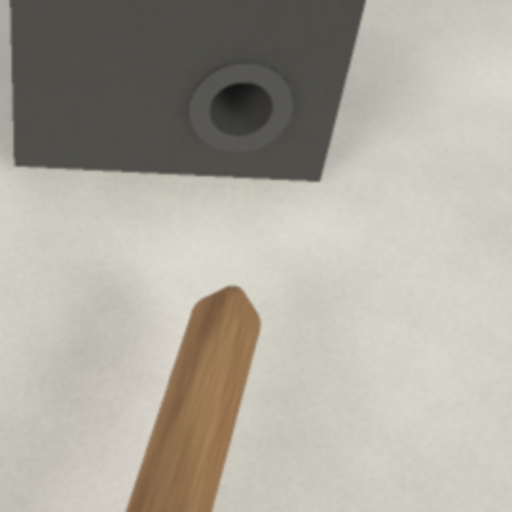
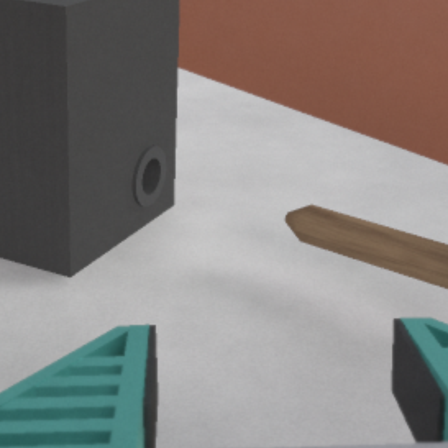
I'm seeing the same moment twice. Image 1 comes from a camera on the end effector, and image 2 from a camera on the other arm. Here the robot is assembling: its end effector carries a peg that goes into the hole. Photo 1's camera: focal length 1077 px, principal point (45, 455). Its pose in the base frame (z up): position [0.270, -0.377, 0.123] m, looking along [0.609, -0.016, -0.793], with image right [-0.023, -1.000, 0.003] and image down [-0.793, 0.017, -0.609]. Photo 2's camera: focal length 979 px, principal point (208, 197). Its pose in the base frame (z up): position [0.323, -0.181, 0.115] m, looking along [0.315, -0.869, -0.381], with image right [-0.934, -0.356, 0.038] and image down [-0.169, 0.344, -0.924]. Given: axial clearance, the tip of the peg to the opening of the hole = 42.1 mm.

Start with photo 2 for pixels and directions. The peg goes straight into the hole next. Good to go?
Not yet. Swing the peg's rear end 4 deg up in the image and 13 deg farther from the camera, pivoting on its leading end. Shift the peg 2.7 mm up in the image and 1.1 mm farther from the camera. Then guide it straight in.
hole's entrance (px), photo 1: (240, 109)
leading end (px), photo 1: (233, 293)
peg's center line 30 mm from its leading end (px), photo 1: (188, 445)
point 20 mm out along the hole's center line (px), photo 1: (245, 186)
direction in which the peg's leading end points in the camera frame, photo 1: [0.30, -0.74, 0.61]
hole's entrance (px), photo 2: (151, 176)
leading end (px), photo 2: (288, 217)
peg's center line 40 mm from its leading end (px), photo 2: (427, 260)
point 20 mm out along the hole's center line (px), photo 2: (216, 190)
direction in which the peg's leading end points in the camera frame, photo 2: [-0.77, -0.24, 0.59]
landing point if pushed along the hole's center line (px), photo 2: (147, 185)
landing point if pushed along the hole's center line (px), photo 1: (226, 119)
